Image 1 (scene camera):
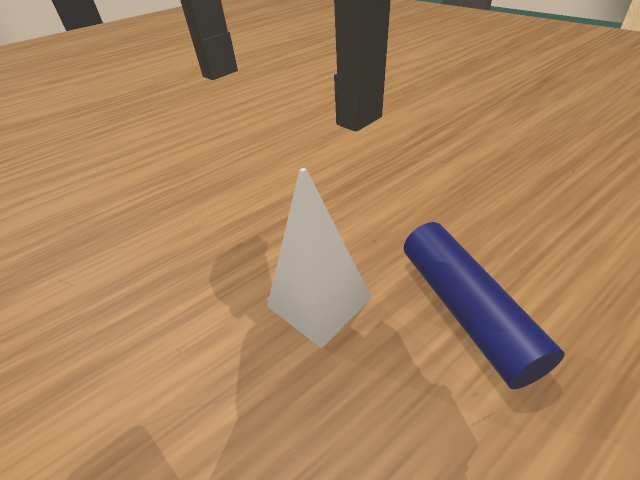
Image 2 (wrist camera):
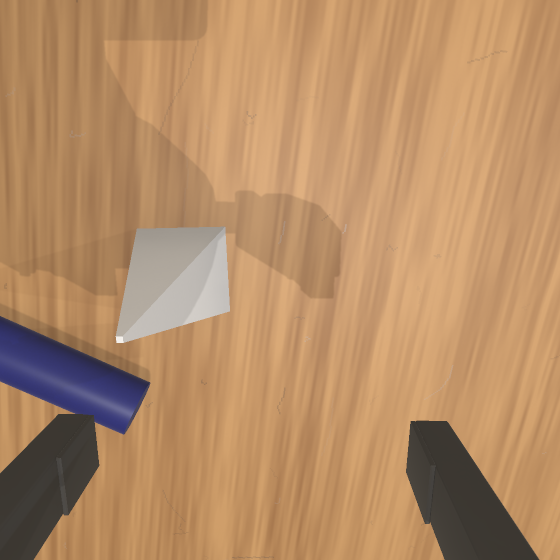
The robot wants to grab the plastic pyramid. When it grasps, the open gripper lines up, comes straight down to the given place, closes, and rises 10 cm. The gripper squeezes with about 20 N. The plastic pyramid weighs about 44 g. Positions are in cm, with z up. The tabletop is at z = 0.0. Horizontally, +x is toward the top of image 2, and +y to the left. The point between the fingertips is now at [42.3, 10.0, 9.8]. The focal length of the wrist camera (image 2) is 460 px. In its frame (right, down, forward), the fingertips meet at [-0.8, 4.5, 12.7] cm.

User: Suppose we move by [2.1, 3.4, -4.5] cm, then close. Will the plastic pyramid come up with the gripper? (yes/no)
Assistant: yes

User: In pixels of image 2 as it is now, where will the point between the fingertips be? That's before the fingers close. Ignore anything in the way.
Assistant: [166, 314]

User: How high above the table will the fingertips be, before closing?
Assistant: 5.2 cm

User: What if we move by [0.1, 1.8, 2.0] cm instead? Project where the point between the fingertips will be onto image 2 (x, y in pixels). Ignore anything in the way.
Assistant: [165, 491]

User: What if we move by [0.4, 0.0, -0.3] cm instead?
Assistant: [252, 424]
